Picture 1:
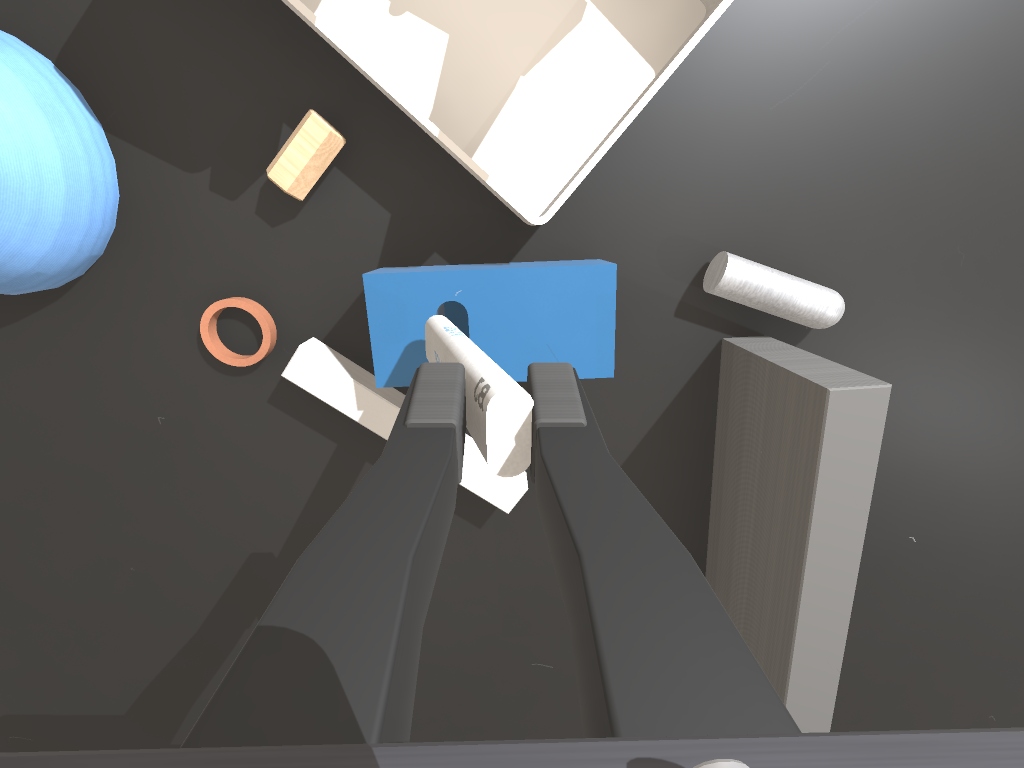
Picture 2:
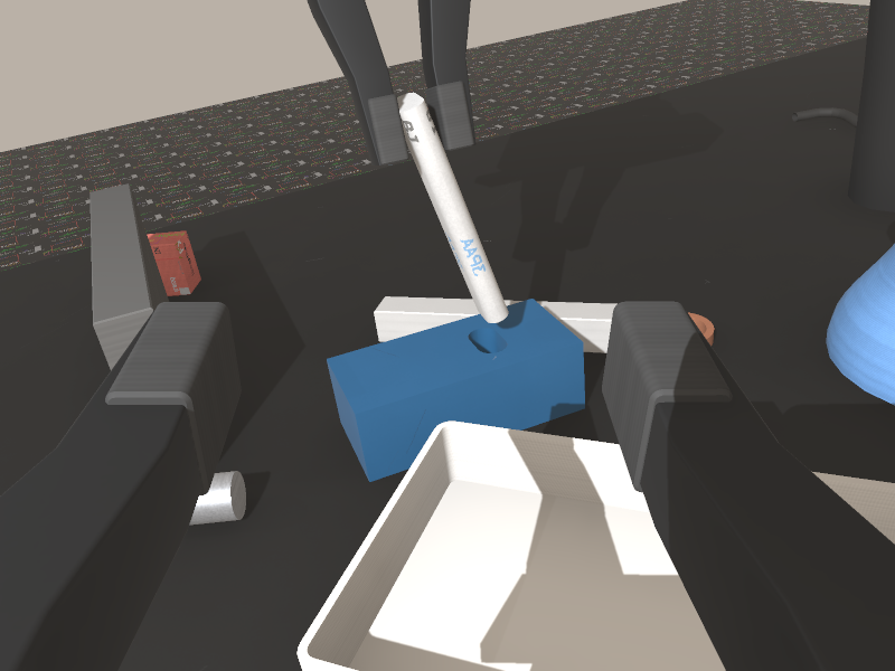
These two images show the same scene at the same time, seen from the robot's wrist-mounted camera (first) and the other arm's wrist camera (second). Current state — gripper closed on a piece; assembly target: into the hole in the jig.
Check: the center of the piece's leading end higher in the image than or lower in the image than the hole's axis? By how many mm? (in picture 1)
Lower, 2.1 mm

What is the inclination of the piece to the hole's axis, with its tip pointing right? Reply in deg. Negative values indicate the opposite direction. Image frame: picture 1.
-15.0

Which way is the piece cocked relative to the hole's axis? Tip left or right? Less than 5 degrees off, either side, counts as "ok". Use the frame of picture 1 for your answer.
Left

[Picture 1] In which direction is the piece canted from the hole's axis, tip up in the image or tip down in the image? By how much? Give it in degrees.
Down, 0.4 degrees

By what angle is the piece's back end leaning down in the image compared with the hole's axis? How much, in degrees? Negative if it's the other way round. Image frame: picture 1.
-0.4

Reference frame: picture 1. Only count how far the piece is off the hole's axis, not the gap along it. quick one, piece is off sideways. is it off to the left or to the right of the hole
to the left

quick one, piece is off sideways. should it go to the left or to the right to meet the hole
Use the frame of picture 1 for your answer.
to the right

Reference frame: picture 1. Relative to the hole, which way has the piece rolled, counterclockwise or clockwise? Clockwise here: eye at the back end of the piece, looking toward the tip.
Clockwise
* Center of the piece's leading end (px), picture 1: [438, 340]
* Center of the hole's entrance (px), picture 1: [452, 328]
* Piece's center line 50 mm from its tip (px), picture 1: [468, 378]
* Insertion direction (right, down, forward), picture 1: [-0.03, -0.30, 0.95]
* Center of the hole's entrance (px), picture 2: [487, 340]
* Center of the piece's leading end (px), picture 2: [492, 310]
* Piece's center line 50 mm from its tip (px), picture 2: [447, 201]
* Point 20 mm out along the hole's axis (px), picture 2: [482, 295]
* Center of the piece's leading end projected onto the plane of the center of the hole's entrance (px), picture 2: [495, 335]
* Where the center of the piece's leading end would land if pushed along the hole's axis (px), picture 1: [441, 334]

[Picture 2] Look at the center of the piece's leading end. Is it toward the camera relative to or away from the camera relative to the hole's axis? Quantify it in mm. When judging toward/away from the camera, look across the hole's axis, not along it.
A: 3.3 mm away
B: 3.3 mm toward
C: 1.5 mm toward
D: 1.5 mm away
A
